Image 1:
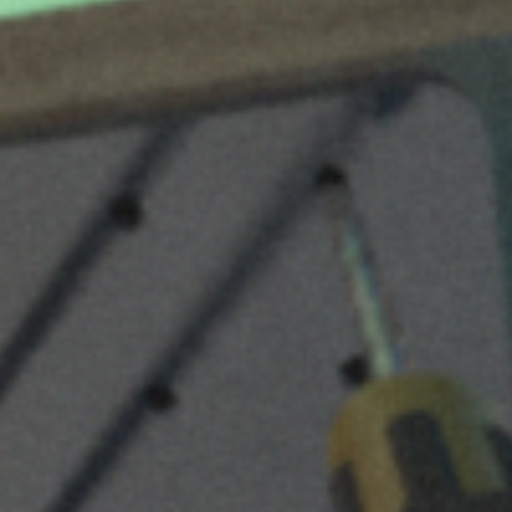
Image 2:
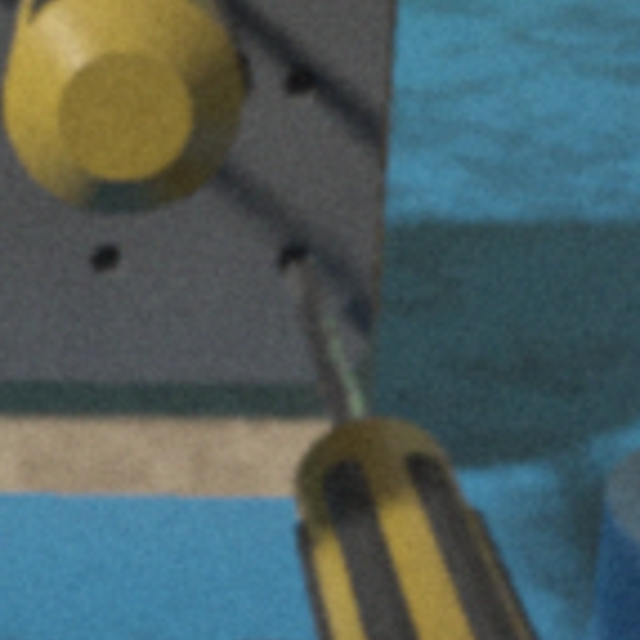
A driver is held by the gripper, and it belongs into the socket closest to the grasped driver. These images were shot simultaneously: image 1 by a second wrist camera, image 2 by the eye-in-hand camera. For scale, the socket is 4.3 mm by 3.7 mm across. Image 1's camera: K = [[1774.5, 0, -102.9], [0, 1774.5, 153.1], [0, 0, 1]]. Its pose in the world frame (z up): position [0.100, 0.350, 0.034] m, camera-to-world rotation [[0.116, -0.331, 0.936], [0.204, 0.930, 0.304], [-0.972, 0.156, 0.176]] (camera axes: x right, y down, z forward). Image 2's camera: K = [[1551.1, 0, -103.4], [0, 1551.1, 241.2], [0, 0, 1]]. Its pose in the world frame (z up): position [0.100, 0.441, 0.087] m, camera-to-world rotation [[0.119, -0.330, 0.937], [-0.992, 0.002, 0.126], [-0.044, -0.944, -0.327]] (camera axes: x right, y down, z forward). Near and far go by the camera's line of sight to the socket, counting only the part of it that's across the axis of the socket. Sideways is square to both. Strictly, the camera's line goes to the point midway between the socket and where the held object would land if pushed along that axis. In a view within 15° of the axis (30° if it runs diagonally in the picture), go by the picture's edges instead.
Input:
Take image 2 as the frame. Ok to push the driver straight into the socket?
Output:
Yes. It's lined up and straight, so guide it straight in.
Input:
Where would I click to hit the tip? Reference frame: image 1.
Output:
(336, 198)
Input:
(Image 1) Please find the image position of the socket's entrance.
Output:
(332, 182)
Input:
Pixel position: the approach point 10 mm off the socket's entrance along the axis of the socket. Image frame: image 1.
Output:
(344, 217)
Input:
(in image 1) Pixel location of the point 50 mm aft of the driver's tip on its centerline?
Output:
(413, 438)
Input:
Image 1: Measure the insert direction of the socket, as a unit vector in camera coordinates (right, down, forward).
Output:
[0.12, -0.33, 0.94]
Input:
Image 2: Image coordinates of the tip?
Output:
(300, 273)
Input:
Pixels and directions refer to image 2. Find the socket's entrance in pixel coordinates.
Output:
(294, 261)
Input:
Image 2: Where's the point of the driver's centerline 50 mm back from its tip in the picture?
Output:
(369, 477)
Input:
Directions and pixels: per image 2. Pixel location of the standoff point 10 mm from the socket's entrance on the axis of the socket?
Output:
(305, 291)
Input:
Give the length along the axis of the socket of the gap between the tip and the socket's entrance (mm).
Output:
4.6 mm
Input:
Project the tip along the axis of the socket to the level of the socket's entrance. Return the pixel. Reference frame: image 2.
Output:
(295, 259)
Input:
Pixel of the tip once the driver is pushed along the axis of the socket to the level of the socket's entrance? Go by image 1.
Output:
(331, 182)
